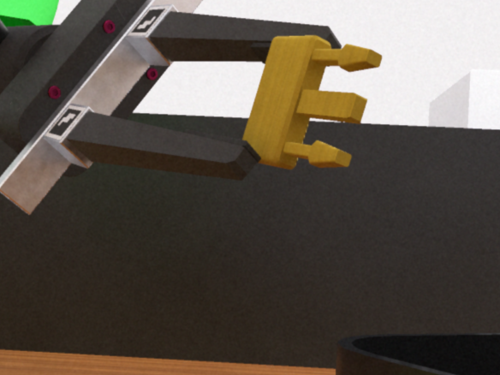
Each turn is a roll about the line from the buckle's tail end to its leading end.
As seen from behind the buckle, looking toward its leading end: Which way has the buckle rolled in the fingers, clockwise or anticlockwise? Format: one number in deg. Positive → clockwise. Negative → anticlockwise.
24

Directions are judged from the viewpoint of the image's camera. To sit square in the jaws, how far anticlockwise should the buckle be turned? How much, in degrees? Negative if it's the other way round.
-24
